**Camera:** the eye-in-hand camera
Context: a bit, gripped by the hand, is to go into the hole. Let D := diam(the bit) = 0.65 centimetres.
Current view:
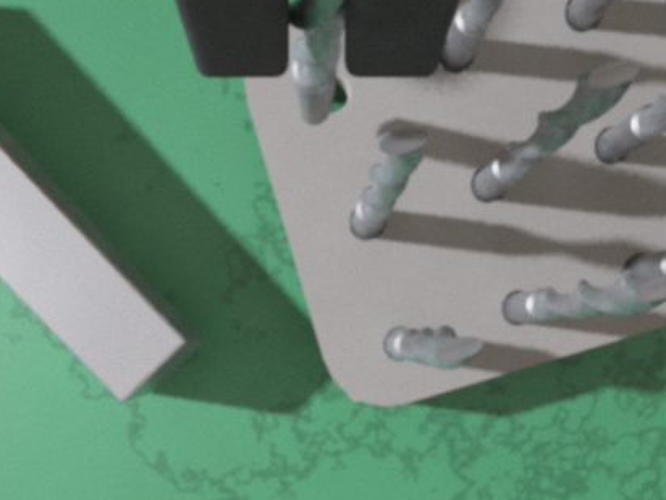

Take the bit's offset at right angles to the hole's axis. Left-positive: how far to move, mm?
-3.5 mm

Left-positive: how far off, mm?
3.5 mm

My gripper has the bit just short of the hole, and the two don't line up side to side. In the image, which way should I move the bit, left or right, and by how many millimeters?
Right, 3.5 mm

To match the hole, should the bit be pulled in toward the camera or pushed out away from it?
Pushed out

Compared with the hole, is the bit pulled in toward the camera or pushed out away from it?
Pulled in

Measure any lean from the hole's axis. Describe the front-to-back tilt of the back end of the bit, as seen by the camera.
Leaning toward the camera

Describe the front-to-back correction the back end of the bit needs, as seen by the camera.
Leaning away from the camera

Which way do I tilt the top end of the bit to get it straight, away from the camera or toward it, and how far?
Away from the camera, 9 degrees
